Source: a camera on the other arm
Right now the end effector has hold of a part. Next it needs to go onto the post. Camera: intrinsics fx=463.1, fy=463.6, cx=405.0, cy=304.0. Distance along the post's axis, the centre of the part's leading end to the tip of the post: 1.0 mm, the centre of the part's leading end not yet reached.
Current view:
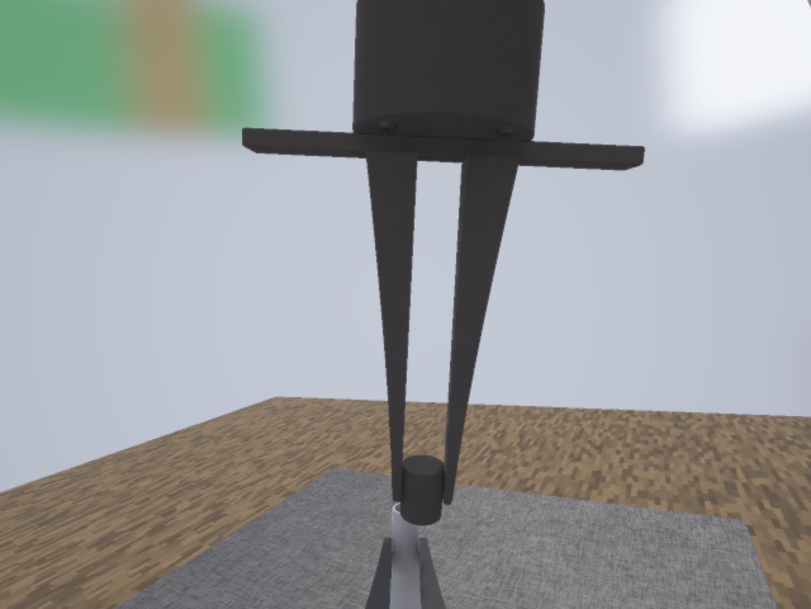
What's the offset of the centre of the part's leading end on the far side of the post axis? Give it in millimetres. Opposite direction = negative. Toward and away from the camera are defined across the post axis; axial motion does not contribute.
-6
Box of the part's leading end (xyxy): [400, 501, 441, 526]
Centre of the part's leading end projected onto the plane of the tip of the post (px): [420, 515]
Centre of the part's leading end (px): [420, 513]
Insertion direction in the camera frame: [0.00, 1.00, 0.05]
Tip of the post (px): [405, 508]

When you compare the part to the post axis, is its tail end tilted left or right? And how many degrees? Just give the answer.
3° right

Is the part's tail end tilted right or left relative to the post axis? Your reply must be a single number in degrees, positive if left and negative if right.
-3
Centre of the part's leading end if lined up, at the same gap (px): [405, 505]

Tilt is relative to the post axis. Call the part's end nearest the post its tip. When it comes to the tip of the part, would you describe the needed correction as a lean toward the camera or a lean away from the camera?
Toward

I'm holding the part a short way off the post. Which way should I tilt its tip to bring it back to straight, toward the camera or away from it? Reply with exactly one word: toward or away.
toward
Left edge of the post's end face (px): [392, 507]
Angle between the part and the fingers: 0°
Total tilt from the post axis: 6°
